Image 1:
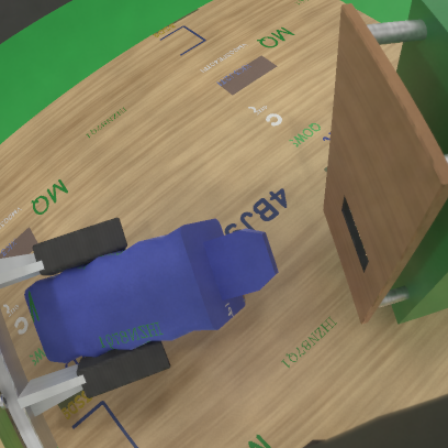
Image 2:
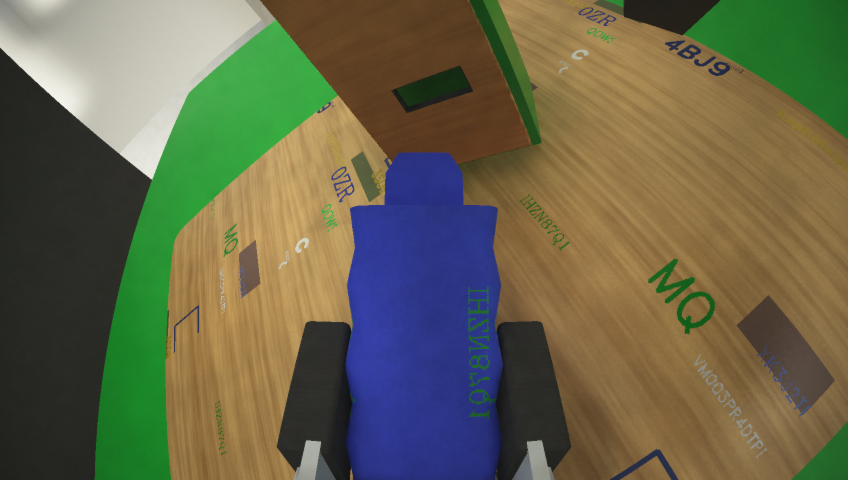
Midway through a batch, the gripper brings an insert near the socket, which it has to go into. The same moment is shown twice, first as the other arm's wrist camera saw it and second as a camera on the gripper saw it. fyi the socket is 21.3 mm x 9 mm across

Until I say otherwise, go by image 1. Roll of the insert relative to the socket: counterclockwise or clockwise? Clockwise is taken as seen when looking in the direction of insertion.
clockwise
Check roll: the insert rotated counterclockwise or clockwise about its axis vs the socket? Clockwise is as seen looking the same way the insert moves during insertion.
clockwise
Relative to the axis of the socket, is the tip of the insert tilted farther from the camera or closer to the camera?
closer
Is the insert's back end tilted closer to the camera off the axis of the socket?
no
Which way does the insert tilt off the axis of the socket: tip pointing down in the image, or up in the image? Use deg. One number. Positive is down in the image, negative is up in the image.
-3
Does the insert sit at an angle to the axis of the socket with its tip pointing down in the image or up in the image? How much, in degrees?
up, 3 degrees
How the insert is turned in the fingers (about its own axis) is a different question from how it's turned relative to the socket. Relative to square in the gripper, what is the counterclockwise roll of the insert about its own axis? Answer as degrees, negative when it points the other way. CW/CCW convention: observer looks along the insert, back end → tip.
0
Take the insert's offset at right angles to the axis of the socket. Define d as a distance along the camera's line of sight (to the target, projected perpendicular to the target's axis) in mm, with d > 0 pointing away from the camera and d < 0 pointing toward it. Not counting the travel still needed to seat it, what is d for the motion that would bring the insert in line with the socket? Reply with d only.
-2
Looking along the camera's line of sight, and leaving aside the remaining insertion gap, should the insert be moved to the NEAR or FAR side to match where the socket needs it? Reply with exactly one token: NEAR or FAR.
NEAR
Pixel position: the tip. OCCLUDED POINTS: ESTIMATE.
(270, 253)
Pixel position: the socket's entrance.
(354, 234)
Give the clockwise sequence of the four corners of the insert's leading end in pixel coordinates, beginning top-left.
(261, 233), (265, 232), (278, 272), (275, 274)
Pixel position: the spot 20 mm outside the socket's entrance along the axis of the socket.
(290, 250)
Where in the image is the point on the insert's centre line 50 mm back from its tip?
(137, 293)
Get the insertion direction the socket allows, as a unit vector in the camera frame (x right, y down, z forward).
[0.97, -0.24, 0.07]
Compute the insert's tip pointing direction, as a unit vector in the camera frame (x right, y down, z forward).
[0.92, -0.29, -0.25]
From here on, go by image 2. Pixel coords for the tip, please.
(424, 156)
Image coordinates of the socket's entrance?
(432, 90)
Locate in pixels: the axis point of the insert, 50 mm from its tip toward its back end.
(424, 359)
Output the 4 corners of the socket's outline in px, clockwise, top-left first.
(393, 91), (459, 67), (471, 90), (407, 111)
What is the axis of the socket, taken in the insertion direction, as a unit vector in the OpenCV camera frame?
[0.07, -0.85, 0.53]
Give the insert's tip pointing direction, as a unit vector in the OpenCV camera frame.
[0.00, -0.97, 0.24]
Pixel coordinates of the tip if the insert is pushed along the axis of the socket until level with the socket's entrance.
(430, 95)
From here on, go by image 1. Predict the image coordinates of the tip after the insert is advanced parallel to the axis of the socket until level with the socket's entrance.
(352, 232)
